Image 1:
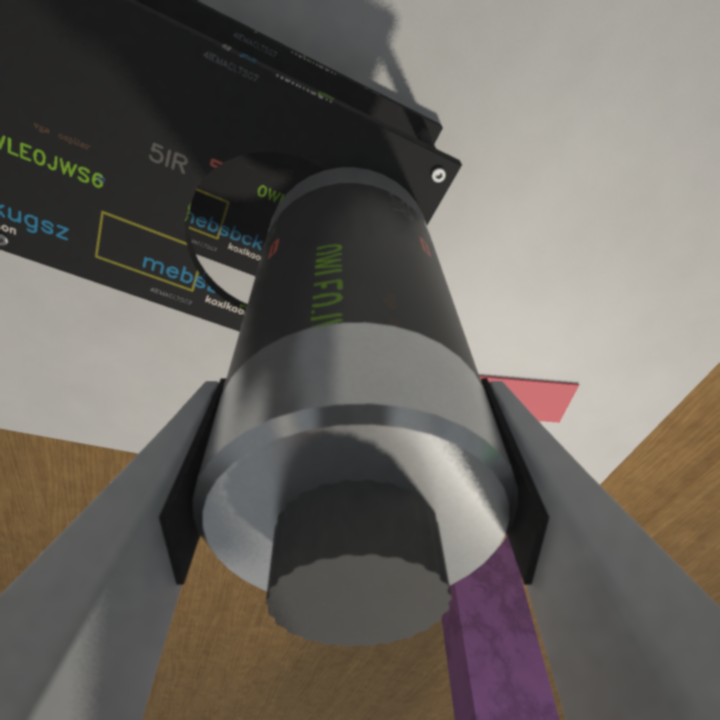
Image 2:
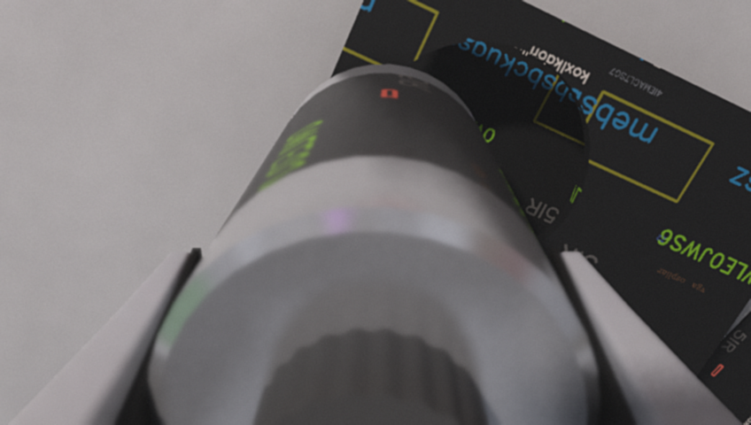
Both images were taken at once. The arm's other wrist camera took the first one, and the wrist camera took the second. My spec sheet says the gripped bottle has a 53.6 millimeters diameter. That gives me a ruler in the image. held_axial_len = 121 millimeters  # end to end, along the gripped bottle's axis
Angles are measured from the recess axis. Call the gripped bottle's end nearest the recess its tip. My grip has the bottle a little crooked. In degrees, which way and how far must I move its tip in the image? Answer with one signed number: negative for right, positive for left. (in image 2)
2°

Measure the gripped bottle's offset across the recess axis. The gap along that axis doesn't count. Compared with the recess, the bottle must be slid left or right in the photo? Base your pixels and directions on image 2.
Right
